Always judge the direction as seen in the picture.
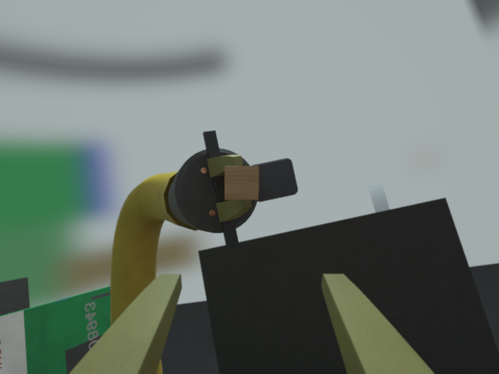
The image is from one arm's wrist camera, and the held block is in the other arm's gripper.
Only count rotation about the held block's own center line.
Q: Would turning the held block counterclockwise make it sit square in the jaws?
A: yes
